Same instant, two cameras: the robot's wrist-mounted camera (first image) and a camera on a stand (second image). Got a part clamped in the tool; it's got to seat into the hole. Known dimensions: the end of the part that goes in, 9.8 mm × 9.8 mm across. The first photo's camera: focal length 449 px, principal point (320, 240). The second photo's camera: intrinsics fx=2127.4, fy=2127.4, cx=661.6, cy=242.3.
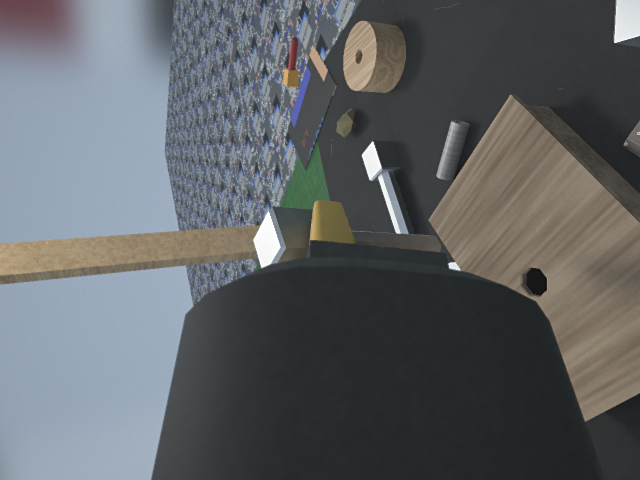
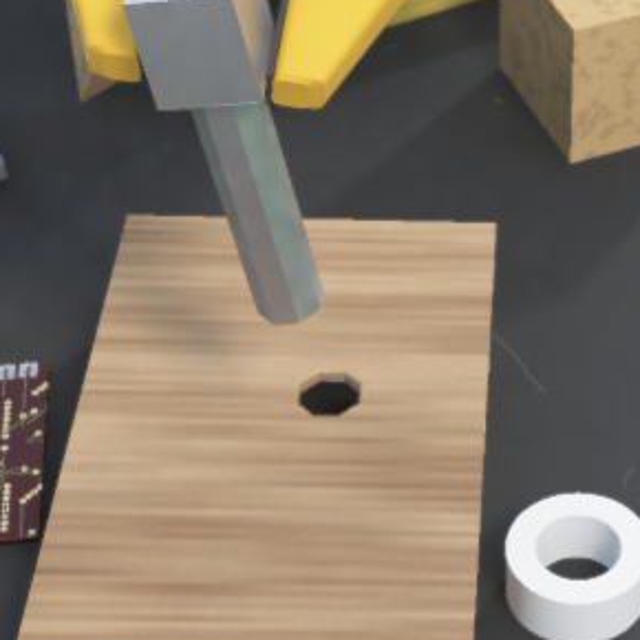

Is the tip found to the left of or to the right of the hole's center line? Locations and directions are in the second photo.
left

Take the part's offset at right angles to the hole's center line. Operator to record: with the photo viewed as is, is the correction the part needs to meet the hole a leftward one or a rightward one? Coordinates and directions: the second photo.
Rightward

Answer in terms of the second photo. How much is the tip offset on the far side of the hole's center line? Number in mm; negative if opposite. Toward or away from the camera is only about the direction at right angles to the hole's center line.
-18.2

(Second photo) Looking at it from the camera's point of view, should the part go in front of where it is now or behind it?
behind

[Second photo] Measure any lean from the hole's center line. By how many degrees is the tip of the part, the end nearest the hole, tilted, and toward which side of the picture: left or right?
9.3° to the right

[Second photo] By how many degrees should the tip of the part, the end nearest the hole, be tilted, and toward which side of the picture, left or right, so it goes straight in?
9.3° to the left
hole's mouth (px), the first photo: (533, 282)
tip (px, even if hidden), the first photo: (431, 249)
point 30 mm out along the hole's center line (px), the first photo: (472, 292)
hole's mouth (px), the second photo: (328, 392)
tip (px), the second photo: (291, 304)
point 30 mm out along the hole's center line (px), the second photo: (318, 262)
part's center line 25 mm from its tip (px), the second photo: (253, 182)
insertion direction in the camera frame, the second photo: [-0.05, 0.76, 0.65]
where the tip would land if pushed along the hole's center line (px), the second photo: (306, 471)
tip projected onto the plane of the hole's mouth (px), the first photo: (507, 240)
